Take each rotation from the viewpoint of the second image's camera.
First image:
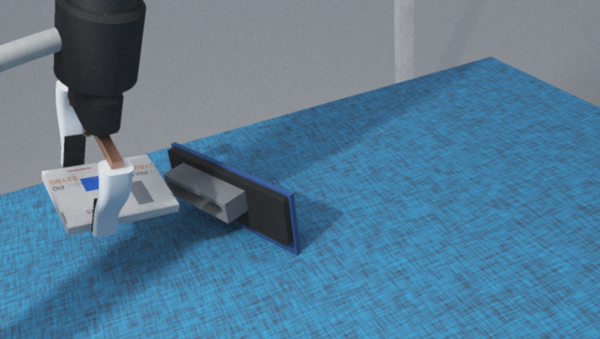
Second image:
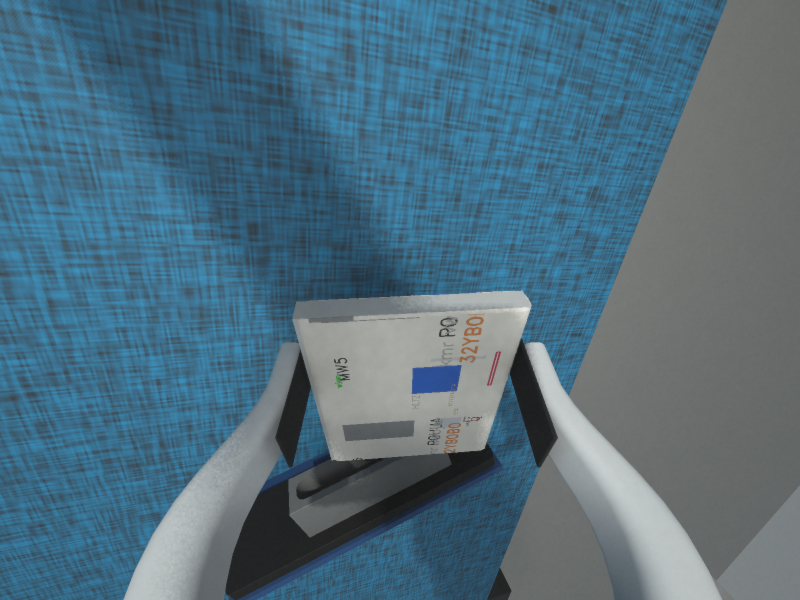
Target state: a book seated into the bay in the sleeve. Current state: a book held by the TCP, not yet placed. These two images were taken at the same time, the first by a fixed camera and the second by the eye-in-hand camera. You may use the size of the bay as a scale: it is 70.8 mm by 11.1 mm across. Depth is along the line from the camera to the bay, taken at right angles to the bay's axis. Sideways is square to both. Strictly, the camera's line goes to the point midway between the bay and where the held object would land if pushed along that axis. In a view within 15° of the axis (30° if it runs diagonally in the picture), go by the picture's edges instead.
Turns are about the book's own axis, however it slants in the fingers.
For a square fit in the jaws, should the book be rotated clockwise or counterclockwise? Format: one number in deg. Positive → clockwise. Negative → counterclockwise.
+4.3
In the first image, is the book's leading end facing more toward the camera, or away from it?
away
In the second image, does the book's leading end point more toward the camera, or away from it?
away
